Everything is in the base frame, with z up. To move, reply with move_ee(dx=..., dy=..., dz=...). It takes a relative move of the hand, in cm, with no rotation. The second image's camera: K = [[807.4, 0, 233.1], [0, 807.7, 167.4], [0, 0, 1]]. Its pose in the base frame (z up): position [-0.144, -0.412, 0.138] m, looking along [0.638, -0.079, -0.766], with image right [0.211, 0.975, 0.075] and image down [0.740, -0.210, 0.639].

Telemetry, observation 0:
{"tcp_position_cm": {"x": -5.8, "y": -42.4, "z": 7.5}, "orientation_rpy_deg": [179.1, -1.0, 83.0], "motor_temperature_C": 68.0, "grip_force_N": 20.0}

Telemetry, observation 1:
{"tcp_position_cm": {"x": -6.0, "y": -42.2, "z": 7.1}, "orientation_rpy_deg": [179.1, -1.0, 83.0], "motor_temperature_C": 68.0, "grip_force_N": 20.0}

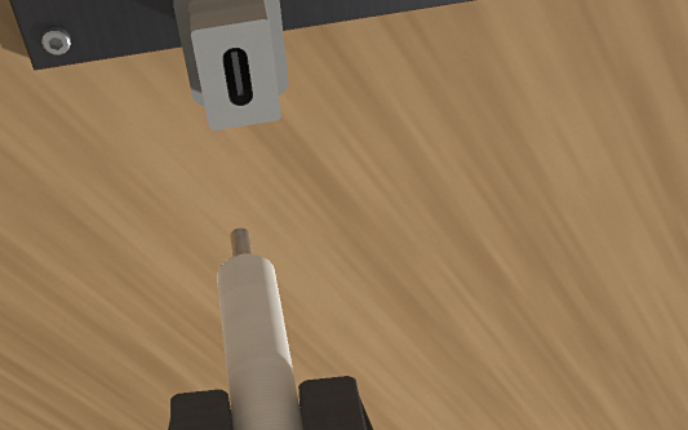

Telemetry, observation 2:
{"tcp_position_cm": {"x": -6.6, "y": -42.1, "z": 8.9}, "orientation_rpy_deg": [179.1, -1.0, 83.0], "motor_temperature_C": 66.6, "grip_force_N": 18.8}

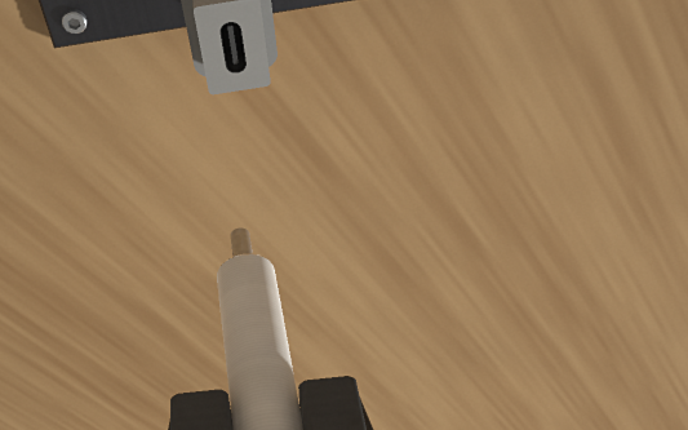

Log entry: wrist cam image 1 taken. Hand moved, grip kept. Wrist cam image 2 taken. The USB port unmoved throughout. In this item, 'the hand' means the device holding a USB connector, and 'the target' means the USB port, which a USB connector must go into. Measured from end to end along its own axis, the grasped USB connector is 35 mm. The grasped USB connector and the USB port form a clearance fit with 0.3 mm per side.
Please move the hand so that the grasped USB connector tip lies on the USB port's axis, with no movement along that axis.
move_ee(dx=-1.2, dy=0.4, dz=0.0)
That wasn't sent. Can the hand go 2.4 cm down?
move_ee(dx=0.0, dy=0.0, dz=-2.4)
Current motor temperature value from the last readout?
66.6 C
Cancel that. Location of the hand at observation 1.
{"x": -6.0, "y": -42.2, "z": 7.1}
